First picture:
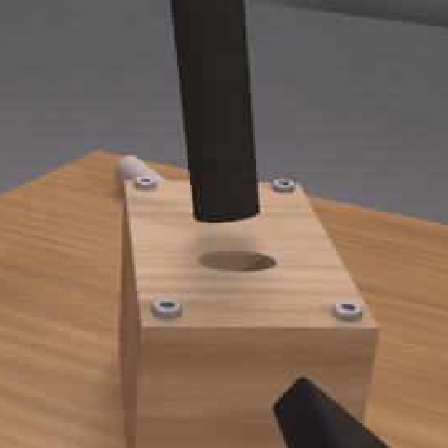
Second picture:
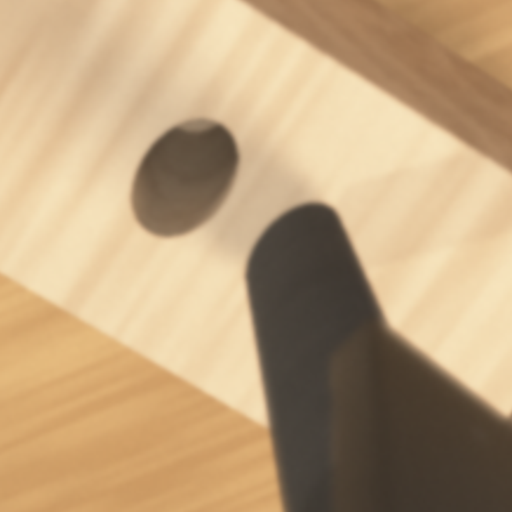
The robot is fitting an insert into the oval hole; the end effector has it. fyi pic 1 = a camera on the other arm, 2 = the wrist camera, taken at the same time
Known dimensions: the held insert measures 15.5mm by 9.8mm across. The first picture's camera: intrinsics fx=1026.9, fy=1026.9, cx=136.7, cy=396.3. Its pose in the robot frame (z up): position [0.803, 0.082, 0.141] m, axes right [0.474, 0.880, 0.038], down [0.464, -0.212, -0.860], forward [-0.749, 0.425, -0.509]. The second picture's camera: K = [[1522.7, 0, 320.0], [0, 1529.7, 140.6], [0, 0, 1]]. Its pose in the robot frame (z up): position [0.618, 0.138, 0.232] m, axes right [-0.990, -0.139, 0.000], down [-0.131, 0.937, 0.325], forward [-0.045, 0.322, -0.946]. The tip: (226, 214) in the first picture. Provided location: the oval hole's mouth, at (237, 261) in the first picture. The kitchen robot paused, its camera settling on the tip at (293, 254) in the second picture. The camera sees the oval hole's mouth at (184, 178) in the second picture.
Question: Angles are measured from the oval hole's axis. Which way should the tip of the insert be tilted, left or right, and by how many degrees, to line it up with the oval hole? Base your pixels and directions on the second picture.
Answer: Right, 4 degrees
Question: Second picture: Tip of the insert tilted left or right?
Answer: Left
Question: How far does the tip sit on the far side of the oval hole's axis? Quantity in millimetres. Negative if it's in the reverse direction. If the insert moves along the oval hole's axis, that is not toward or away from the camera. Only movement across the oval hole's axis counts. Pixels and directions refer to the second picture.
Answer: +6.2
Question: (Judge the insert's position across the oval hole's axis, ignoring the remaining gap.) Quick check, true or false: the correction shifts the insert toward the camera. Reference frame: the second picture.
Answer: True
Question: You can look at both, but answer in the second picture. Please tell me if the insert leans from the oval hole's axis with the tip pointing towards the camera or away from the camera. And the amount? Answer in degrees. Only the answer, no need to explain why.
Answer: 9 degrees away
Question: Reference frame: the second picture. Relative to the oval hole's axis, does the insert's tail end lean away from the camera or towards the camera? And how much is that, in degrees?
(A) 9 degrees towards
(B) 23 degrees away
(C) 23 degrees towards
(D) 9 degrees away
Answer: A
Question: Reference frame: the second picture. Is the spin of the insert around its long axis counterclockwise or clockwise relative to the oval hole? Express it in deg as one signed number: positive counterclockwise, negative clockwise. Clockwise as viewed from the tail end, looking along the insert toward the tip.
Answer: -7
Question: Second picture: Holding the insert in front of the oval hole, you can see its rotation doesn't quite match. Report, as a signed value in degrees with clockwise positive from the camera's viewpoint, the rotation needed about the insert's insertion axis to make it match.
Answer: -7 degrees
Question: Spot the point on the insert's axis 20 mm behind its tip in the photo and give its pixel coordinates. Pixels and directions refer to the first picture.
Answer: (219, 131)
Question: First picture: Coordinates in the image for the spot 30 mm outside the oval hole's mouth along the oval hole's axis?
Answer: (249, 129)
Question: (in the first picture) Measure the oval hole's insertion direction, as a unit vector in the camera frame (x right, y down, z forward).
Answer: [-0.04, 0.86, 0.51]
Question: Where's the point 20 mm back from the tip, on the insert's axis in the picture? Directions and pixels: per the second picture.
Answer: (307, 300)
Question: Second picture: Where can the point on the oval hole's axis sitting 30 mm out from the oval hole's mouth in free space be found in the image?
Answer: (161, 275)
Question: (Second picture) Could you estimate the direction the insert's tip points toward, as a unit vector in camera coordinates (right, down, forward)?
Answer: [-0.10, -0.19, 0.98]
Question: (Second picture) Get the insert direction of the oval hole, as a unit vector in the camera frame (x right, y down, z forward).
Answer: [0.00, -0.32, 0.95]
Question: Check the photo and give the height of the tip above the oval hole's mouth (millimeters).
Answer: 4.9
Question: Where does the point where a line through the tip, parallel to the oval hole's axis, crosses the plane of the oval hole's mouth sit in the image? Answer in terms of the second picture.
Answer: (294, 239)
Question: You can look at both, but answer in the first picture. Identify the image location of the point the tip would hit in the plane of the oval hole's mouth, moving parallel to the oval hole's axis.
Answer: (225, 234)
